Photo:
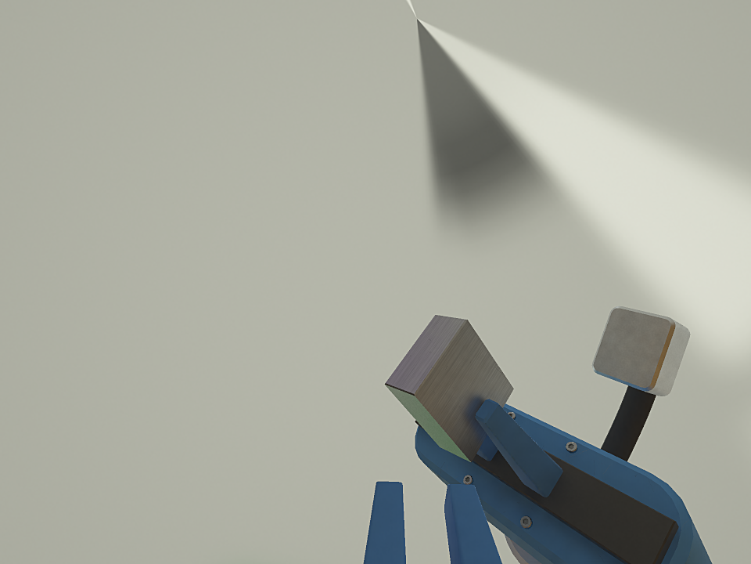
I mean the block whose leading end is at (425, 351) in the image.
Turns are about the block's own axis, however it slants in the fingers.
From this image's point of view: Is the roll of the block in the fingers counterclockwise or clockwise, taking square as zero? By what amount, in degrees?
6° counterclockwise
